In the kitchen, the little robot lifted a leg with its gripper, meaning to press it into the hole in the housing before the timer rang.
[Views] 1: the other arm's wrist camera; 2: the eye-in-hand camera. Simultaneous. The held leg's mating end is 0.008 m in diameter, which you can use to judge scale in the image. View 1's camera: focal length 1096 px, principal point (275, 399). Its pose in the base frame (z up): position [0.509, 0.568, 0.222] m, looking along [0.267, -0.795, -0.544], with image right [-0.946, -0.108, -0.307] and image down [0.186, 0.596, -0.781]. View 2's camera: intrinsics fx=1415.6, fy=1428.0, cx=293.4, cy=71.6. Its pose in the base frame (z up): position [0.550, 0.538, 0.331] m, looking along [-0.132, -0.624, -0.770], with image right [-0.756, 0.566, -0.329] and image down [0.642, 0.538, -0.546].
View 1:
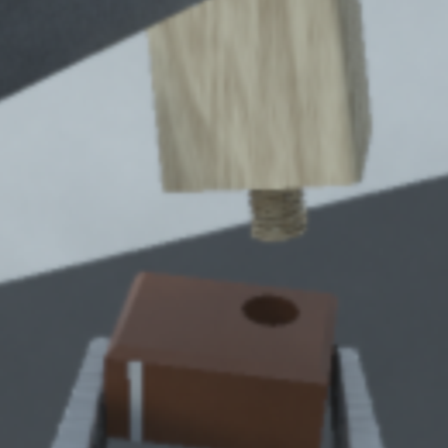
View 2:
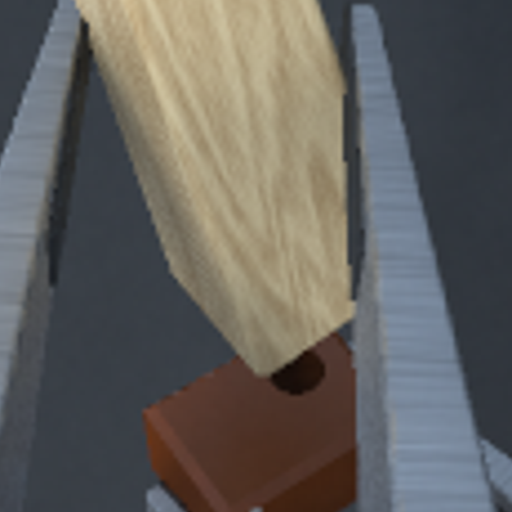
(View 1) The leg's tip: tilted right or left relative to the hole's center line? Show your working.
Tip at (279, 231)
20 mm back along its center line: (265, 86)
If it were straight, that would be at (290, 92)
The difference has a component of 25.3 px left
At about 7.74 px/mm, that's 25.3 / 7.74 = 3.3 mm
Its rear end leans asin(3.3 / 20) = 9° that way, so its tip points right
So: Right
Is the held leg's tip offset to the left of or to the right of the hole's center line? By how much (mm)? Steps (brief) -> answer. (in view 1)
Tip at (279, 231), hole at (270, 310)
Gap along the axis ≈ 14.7 mm
Pushed straight in, it lands at (272, 319)
Its miss has a component of 2.5 px right
Scale that way ≈ 6.74 px/mm
Offset = 2.5 / 6.74 = 0.4 mm
So: Right, 0.4 mm
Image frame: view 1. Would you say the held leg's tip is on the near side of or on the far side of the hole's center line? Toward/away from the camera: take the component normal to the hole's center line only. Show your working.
View 1: tip at (279, 231), hole at (270, 310)
View 2: tip at (306, 316), hole at (296, 370)
Let g be the gap along the axis, d the offset away from view 1's camera, and s the offset to the right in view 1
s ≈ 0.4 mm
In view 1 it looks 11.1 mm out along the axis: 0.84 g + 0.54 d = 11.1
In view 2 it looks 1.7 mm across the axis (right is positive): -0.6 d + 0.8 s = 1.7
Solving: g = 14.7 mm, d = -2.3 mm
So: Near side
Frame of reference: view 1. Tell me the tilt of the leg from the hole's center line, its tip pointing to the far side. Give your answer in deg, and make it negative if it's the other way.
-7
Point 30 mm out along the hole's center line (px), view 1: (285, 119)
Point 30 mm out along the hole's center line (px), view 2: (291, 234)
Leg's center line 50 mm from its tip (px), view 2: (213, 56)
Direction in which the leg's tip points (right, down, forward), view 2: [0.23, 0.72, 0.65]
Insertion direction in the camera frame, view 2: [0.02, 0.75, 0.66]
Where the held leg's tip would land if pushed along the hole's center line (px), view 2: (308, 379)
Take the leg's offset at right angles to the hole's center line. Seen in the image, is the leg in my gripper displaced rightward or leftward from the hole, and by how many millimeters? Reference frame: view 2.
Rightward, 1.7 mm
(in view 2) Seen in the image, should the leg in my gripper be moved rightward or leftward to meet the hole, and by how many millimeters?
Leftward, 1.7 mm
